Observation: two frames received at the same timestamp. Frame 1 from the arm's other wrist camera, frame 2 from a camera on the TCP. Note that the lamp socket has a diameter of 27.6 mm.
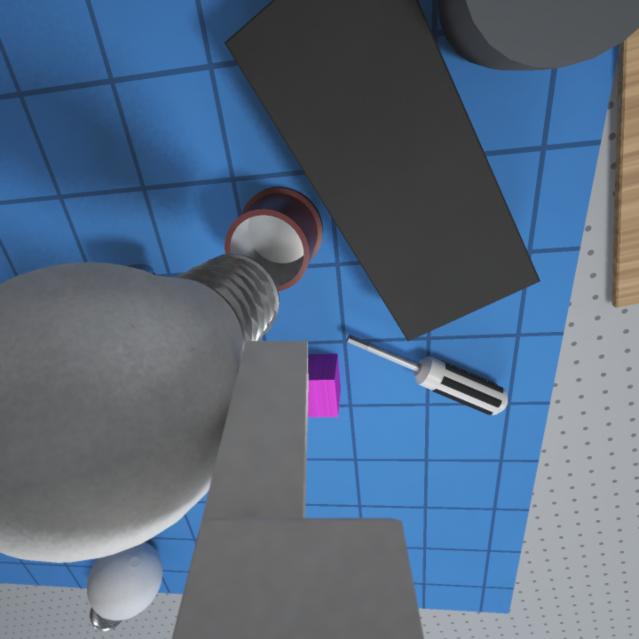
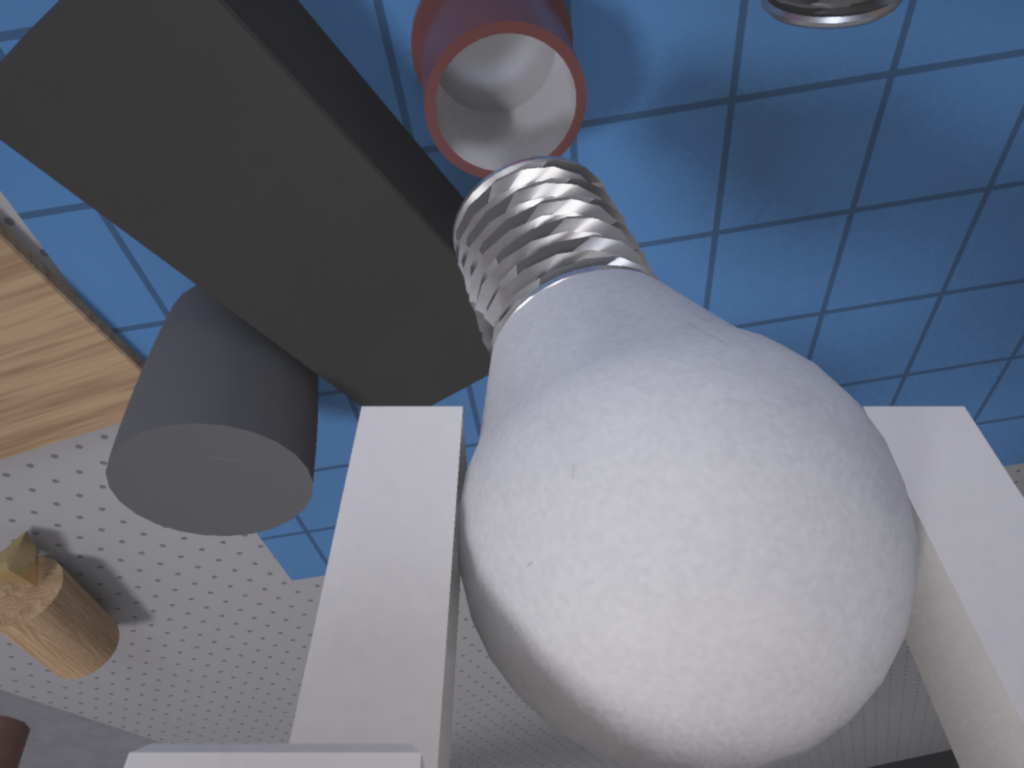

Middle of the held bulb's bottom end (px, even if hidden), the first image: (239, 295)
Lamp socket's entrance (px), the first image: (266, 252)
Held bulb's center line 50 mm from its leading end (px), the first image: (122, 385)
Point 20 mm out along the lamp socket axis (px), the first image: (253, 272)
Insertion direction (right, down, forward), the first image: [0.11, -0.48, 0.87]
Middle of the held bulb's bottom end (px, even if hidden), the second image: (528, 223)
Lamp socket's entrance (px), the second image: (506, 107)
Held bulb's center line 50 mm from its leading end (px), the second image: (651, 491)
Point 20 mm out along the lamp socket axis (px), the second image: (518, 160)
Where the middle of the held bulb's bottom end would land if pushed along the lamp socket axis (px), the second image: (503, 109)
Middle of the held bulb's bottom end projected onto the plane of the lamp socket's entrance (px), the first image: (268, 251)
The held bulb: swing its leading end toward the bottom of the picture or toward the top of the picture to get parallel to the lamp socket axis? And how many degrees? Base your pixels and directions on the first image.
Up, 4.7 degrees
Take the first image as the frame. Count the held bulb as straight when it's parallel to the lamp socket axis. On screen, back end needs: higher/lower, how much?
Lower, 4.7°
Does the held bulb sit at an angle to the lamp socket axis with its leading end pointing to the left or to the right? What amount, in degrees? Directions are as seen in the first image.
Right, 9.2 degrees
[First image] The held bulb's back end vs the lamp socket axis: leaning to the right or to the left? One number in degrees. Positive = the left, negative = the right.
+9.2
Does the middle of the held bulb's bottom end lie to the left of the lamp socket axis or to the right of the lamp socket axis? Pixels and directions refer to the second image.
Left
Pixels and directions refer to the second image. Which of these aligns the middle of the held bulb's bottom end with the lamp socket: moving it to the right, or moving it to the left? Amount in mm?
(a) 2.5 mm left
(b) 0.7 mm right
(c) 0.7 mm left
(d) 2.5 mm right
b
